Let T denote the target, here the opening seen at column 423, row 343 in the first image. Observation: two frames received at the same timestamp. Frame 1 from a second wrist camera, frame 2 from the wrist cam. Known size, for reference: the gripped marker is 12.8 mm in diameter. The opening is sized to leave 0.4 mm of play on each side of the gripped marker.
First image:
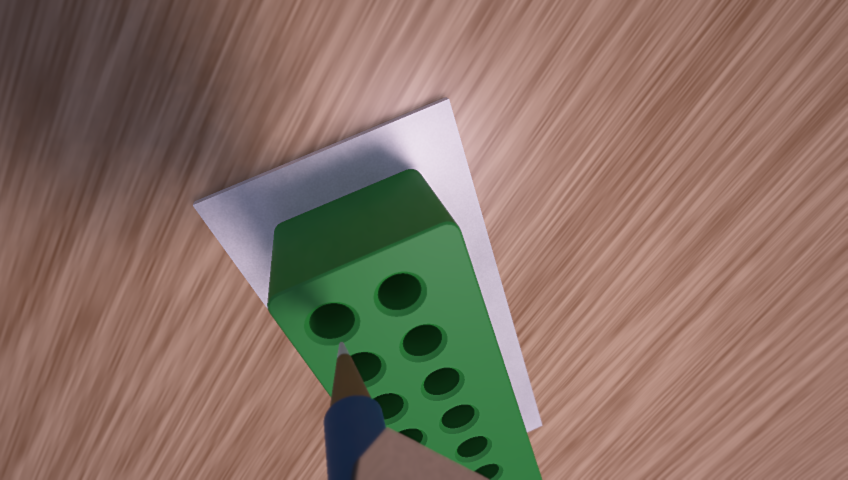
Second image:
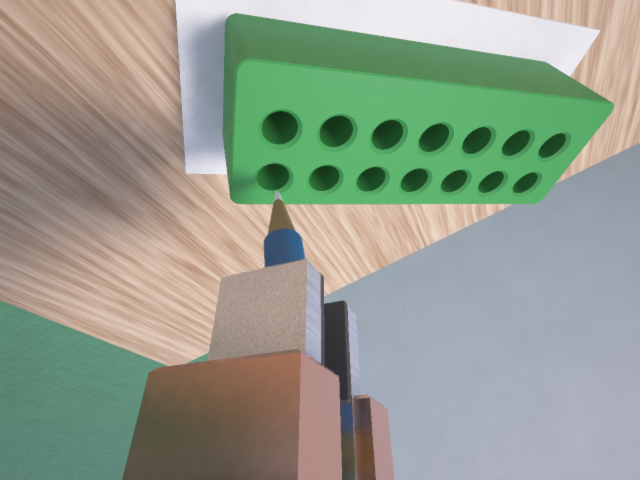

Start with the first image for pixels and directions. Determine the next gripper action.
Swing the gripped marker's back end 6 degrees further from the camera, pivoting on its leading end. Move the gripped marker 23.8 mm to the right and 18.9 mm further from the camera. Then guide it straight in.
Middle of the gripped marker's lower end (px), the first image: (341, 343)
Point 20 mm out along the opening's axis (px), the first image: (440, 388)
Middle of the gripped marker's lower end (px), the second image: (277, 192)
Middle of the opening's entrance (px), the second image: (337, 133)
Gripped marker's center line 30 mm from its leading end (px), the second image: (283, 245)
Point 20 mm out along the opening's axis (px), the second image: (352, 163)
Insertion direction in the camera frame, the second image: [-0.24, -0.71, 0.66]
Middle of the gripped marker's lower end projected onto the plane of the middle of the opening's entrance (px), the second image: (272, 175)
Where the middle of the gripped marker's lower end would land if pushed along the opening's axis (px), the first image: (338, 320)
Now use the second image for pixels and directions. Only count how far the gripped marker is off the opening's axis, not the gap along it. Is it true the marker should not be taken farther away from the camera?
Yes
